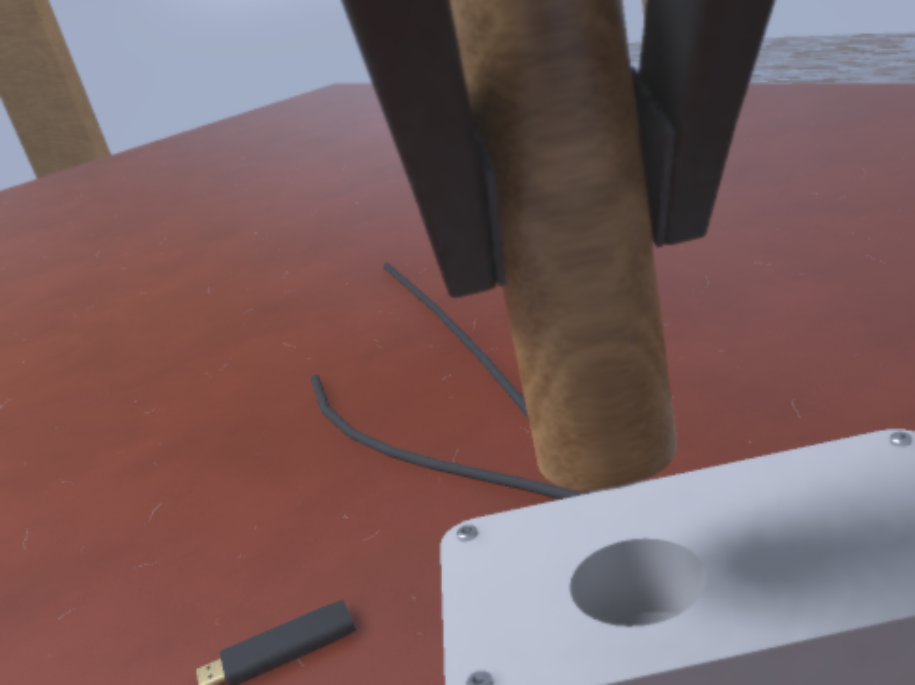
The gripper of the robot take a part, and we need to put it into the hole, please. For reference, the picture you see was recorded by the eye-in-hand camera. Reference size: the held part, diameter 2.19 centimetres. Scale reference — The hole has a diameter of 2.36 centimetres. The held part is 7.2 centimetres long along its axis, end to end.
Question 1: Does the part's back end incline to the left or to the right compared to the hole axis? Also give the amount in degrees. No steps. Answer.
0 degrees

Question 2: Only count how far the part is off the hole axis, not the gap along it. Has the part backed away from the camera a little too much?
No

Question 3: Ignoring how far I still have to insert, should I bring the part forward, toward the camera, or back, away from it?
I should bring it back.
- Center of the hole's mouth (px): x=637, y=579
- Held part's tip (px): x=607, y=452
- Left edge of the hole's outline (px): x=569, y=589
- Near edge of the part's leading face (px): x=612, y=489
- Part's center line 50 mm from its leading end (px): x=554, y=128
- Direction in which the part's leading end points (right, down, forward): [0.18, 0.89, 0.42]
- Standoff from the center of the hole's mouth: 27 mm
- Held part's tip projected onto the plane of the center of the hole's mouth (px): x=629, y=590
